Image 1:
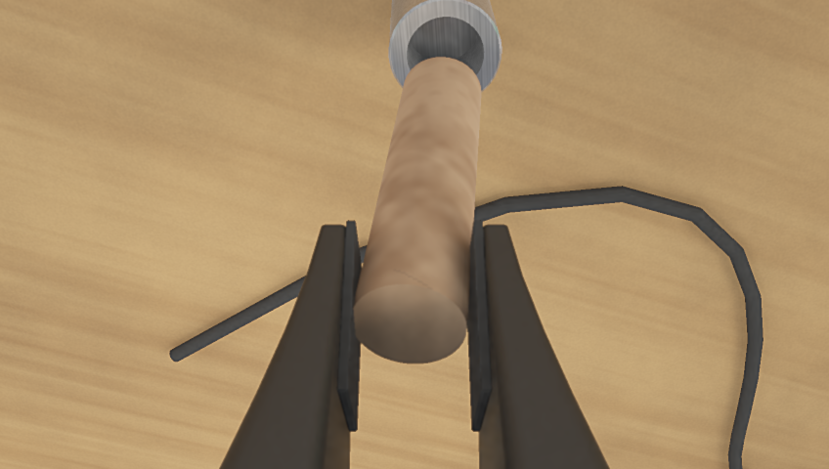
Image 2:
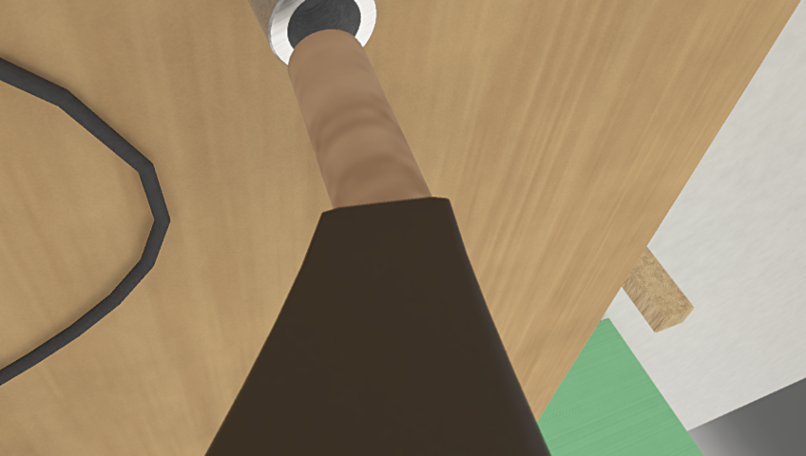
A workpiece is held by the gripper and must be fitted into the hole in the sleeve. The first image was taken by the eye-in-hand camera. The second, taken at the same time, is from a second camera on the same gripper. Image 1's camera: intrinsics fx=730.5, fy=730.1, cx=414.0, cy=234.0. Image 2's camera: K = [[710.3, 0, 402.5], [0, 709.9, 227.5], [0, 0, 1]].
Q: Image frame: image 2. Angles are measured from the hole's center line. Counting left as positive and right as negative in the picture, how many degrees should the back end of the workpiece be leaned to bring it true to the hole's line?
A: -5°

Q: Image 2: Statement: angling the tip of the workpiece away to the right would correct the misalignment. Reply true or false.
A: false

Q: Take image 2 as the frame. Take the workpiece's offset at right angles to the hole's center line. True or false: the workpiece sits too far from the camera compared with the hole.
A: False

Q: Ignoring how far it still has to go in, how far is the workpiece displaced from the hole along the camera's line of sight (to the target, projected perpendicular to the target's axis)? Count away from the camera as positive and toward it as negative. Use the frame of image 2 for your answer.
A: -1.1 mm

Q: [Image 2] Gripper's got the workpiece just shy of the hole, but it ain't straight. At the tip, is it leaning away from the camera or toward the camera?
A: Away

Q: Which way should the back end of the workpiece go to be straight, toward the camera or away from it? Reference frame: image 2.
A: Away from the camera, by 7°.

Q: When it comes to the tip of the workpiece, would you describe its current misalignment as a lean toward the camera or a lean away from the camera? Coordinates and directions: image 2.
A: Away

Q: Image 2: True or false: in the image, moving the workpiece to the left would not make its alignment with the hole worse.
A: False

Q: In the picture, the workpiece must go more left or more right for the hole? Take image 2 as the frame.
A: More right

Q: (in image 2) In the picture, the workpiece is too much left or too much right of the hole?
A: Too much left
